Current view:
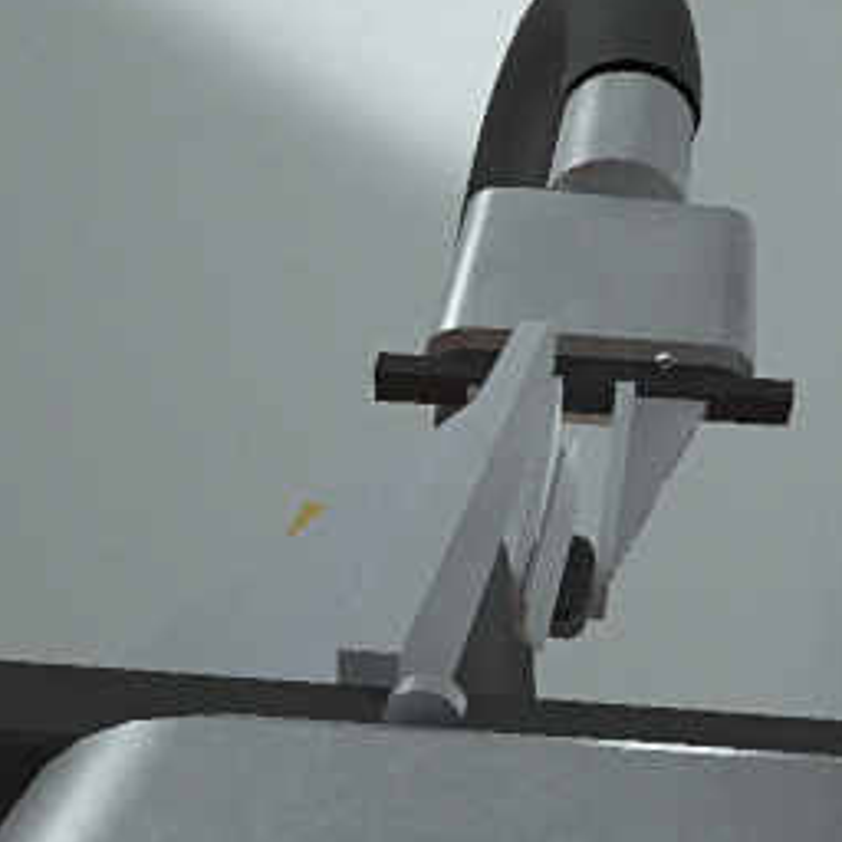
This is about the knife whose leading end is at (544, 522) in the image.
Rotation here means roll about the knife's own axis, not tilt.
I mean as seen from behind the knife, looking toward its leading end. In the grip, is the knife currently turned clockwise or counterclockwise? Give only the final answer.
counterclockwise
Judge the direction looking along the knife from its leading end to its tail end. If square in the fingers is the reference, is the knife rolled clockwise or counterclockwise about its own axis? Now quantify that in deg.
clockwise, 7 degrees
